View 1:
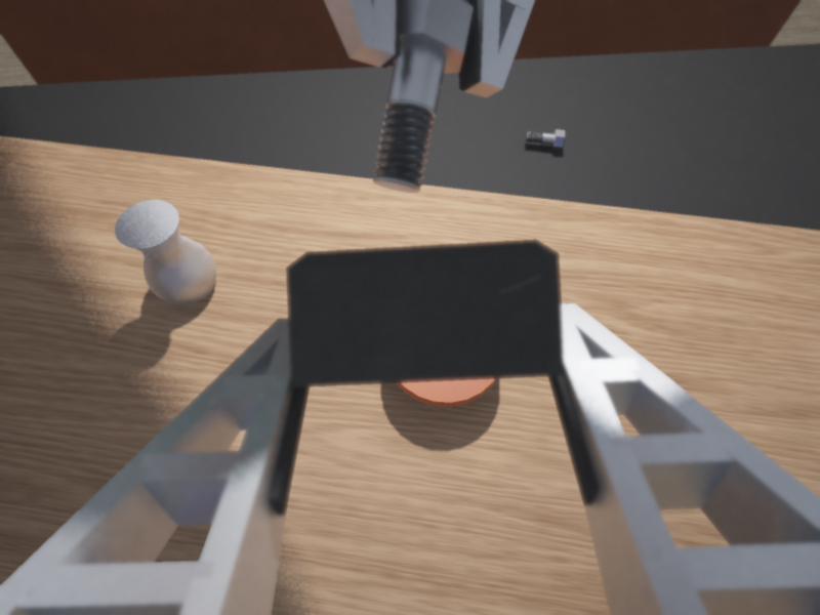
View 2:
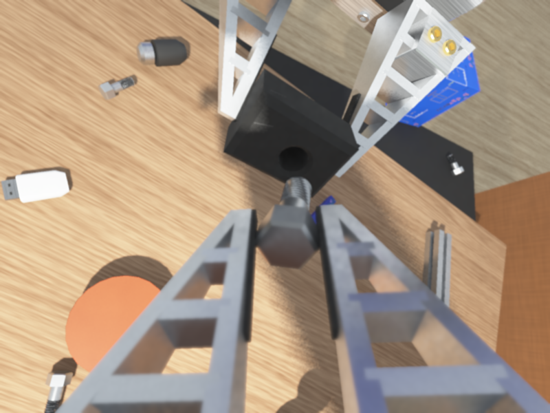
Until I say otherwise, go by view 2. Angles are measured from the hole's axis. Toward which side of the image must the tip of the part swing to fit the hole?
Left
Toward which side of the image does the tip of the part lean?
Right
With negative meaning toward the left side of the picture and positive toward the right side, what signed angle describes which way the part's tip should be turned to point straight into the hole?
-8°
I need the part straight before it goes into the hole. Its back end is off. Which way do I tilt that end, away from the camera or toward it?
Away from the camera.
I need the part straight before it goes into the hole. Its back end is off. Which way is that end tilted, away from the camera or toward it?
Toward the camera.
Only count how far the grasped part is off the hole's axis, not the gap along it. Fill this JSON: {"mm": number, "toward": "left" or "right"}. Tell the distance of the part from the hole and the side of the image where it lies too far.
{"mm": 1, "toward": "right"}
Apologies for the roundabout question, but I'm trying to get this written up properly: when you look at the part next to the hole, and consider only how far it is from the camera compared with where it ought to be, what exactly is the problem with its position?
It's too far from the camera
